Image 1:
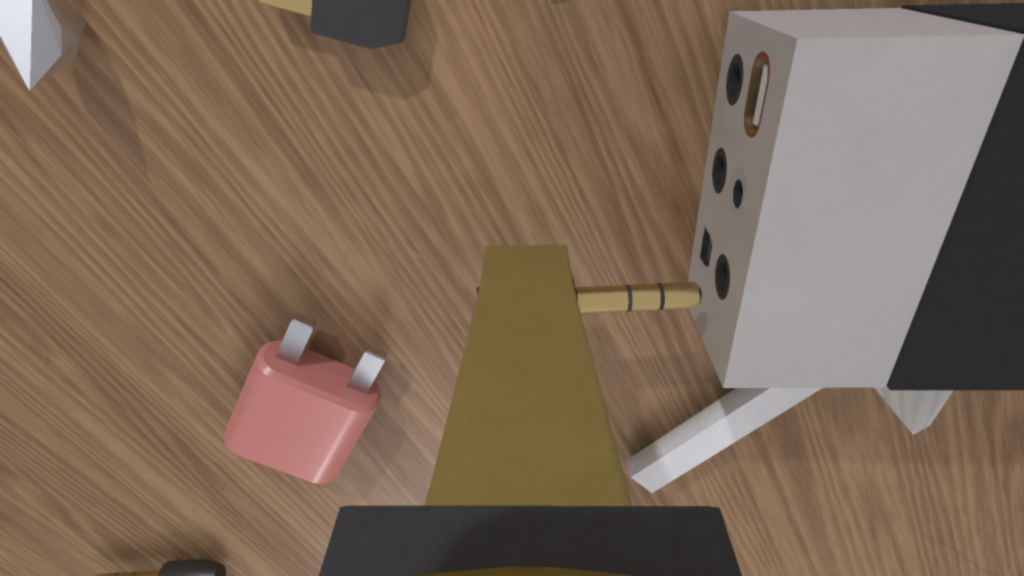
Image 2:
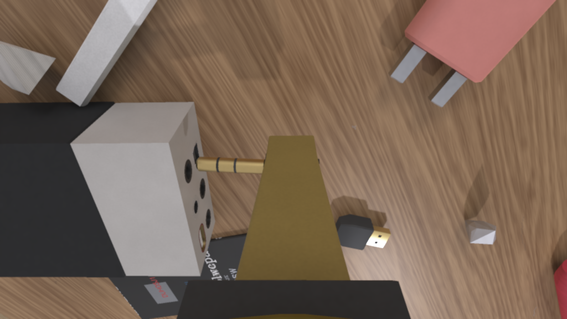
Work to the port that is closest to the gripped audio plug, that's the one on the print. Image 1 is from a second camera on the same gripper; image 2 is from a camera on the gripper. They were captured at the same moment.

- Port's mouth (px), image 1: (722, 276)
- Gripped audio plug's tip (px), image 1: (698, 294)
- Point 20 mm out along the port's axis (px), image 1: (635, 277)
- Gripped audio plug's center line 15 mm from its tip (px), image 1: (635, 297)
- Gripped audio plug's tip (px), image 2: (197, 163)
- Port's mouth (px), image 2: (188, 171)
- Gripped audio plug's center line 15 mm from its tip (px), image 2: (231, 165)
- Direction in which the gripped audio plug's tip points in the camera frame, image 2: [-0.99, -0.04, 0.10]
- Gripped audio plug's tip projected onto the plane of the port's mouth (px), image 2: (186, 163)
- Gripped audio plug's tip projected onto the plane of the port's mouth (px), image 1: (720, 294)

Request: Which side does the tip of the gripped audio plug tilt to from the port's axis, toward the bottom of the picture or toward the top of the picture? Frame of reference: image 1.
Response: Up

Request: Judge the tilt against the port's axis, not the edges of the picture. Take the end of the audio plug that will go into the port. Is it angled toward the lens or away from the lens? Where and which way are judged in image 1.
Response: Away from the lens

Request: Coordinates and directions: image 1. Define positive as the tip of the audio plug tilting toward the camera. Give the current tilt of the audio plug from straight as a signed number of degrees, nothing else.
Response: -4

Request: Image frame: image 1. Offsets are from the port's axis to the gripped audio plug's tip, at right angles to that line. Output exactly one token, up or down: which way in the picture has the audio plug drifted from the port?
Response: down

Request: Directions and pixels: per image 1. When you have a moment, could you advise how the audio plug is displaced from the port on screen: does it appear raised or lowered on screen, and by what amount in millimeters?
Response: Lowered, 4 mm

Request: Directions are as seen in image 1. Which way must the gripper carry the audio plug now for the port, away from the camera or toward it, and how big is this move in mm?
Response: Toward the camera, 2 mm.

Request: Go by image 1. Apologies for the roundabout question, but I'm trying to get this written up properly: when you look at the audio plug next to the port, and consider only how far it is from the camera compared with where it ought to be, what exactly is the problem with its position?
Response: It's too far from the camera
